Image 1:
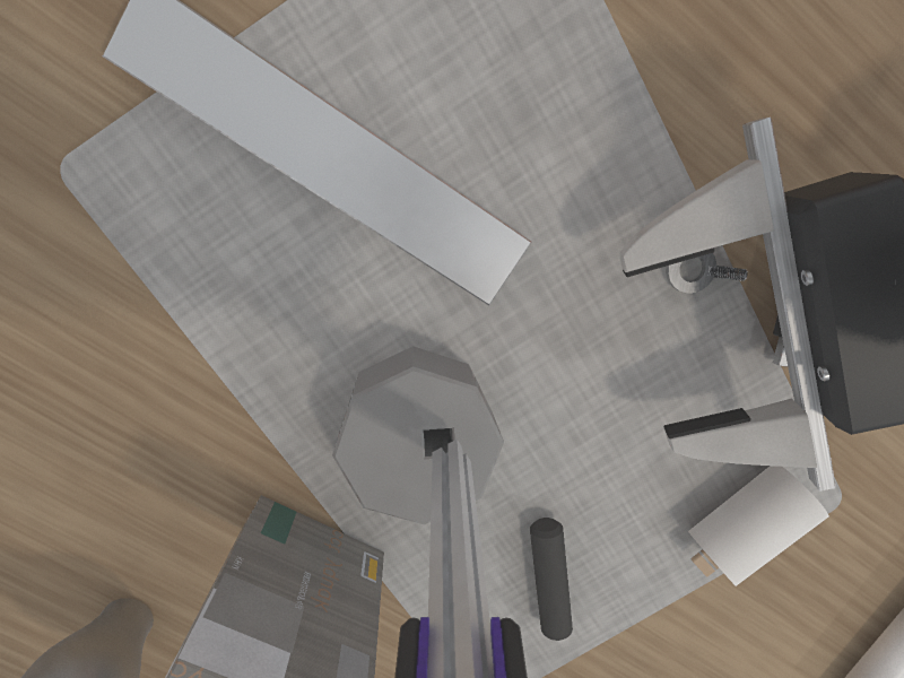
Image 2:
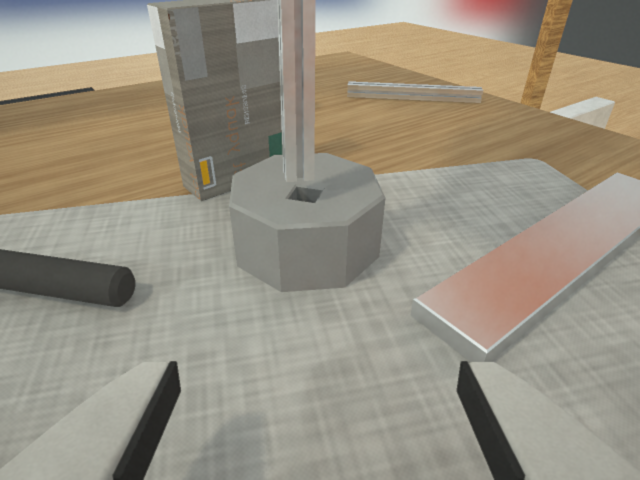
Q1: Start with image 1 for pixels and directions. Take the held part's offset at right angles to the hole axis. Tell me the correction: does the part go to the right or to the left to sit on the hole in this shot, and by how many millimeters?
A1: To the left, 4.0 millimeters

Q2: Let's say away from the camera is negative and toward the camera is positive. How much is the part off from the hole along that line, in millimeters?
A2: -1.5 mm

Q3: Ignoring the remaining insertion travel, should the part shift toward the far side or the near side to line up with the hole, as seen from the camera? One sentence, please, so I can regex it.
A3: It should shift toward the near side.

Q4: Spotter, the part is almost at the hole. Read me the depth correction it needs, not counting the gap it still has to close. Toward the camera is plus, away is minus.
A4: +1.5 mm

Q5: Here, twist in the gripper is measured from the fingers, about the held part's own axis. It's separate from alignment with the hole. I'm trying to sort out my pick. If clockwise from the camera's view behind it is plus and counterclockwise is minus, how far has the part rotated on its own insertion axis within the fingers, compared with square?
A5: -30°

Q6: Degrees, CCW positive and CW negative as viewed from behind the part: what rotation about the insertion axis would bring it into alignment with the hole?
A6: -27°

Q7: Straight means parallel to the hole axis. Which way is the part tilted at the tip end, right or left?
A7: Right

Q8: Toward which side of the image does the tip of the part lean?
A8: Right

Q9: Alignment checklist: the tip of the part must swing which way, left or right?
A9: left
